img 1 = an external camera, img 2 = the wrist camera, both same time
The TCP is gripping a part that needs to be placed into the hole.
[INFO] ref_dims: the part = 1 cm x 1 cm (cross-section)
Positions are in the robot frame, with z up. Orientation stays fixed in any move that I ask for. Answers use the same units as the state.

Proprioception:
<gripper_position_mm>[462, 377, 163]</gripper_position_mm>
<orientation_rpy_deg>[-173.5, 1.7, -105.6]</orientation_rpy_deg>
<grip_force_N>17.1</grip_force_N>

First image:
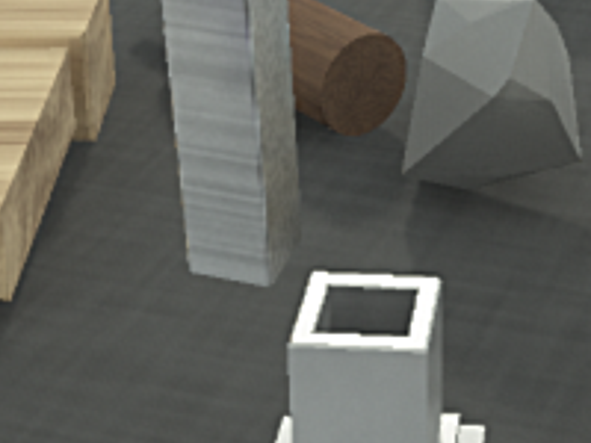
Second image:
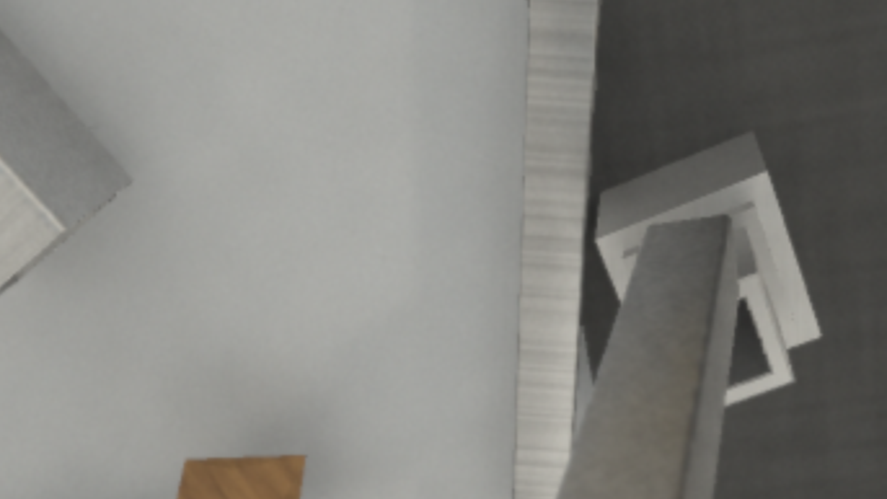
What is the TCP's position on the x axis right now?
462
